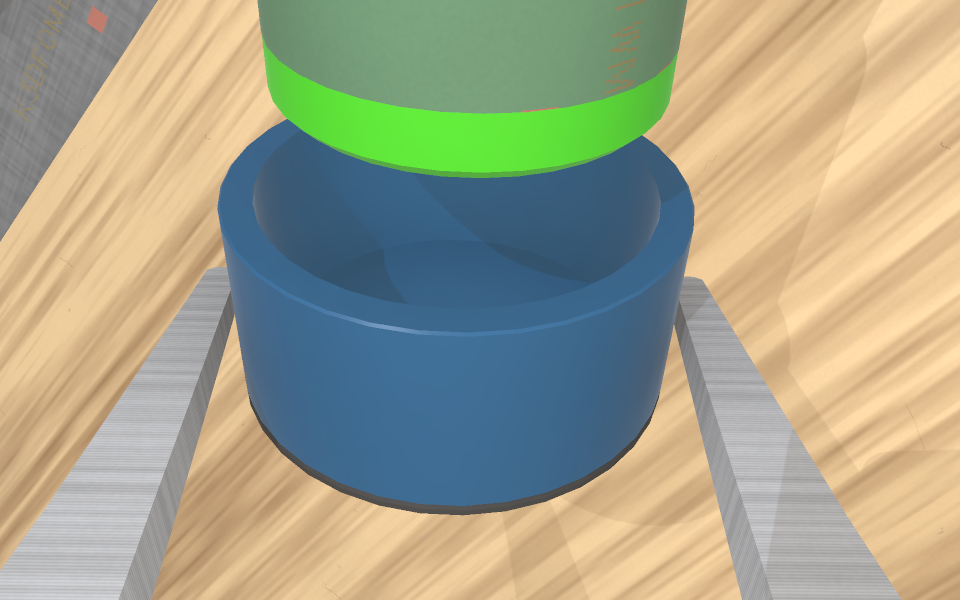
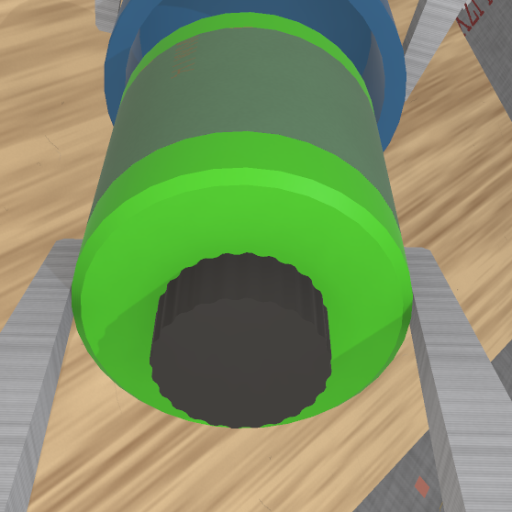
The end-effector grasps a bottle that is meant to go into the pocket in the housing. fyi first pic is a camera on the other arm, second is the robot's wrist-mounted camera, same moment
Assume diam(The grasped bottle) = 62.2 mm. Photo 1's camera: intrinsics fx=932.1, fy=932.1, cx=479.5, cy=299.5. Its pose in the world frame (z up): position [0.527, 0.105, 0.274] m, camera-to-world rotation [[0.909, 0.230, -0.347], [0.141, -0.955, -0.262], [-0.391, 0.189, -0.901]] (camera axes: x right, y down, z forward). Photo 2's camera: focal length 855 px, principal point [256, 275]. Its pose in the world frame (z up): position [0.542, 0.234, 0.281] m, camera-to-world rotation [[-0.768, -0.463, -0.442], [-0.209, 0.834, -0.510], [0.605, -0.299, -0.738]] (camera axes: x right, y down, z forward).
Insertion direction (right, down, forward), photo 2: [0.00, -0.62, 0.78]
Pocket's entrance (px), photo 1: [458, 183]
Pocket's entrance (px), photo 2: [255, 94]
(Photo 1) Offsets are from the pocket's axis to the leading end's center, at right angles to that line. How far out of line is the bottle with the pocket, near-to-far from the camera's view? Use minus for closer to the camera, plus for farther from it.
+2.1 mm
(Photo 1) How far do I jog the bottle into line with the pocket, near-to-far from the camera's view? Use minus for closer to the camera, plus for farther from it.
-2.1 mm
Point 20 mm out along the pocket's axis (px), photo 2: [254, 132]
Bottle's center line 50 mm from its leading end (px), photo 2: [243, 256]
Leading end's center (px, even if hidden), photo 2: [246, 132]
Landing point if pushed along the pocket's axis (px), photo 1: [467, 177]
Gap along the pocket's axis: 1.70 cm
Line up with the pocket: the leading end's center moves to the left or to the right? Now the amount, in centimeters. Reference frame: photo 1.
Left, 0.15 cm
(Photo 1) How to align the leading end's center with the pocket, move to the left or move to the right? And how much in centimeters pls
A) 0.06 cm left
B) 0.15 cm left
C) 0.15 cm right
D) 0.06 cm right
B
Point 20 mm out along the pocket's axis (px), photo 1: [460, 71]
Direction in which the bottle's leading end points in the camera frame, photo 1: [-0.03, 0.79, 0.61]
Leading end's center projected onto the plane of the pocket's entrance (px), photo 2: [247, 100]
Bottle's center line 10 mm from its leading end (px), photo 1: [471, 22]
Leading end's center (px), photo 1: [470, 83]
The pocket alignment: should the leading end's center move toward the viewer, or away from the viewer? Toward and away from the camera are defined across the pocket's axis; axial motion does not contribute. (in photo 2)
Toward
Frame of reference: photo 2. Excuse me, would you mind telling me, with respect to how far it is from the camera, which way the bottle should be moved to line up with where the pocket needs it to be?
Nearer the camera
